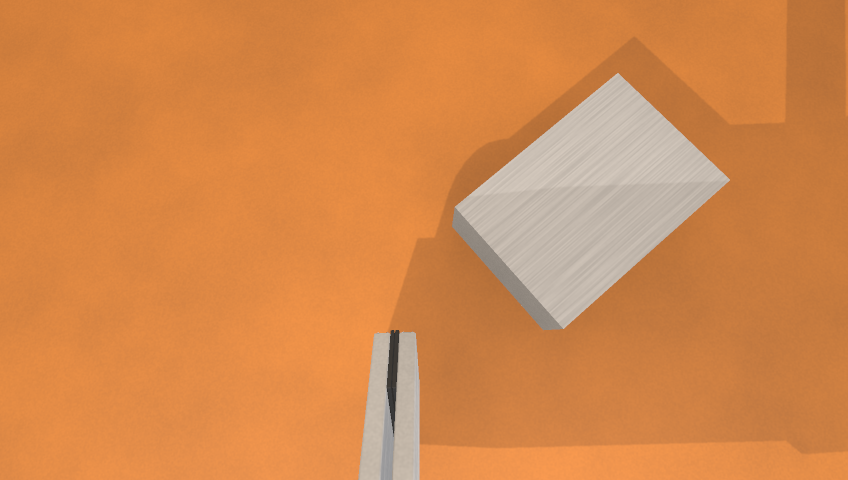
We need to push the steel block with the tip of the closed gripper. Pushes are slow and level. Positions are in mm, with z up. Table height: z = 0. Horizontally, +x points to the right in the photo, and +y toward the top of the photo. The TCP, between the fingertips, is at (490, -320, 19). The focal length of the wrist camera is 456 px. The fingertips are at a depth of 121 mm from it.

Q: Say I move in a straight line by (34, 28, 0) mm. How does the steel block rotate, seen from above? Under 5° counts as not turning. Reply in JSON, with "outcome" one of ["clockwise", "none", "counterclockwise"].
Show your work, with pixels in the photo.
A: The push goes from (398, 358) to (523, 254).
In the photo, it goes mostly right.
The center of mass is at (579, 205). Projected to the push's height, it's at (587, 197).
The push's line passes through the center of mass.
Pushing right, through the center of mass, slides it with almost no turn.
Answer: {"outcome": "none"}

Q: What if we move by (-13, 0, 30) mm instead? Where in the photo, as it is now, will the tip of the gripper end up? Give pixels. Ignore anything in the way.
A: (319, 365)
